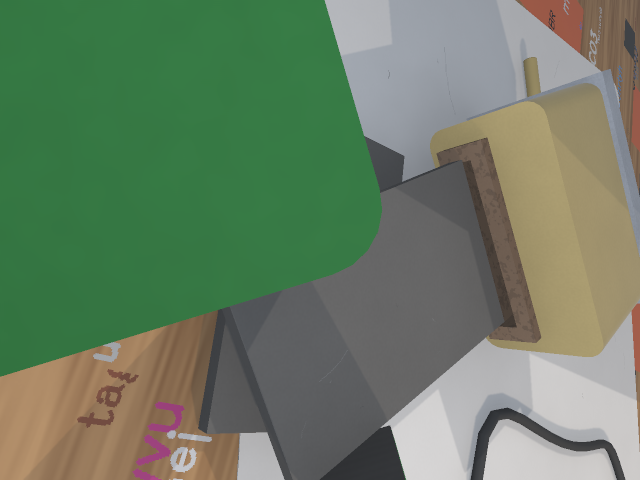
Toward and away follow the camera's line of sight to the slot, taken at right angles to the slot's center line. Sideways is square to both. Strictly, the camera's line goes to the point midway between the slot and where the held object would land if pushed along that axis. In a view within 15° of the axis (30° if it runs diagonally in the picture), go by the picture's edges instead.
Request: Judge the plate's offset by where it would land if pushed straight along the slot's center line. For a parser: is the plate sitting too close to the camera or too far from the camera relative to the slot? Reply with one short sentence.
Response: It is too far from the camera.
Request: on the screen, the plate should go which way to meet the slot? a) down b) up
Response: a
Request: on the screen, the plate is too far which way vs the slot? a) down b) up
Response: b
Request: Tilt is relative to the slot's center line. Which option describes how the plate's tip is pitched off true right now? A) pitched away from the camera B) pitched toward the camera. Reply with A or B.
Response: B
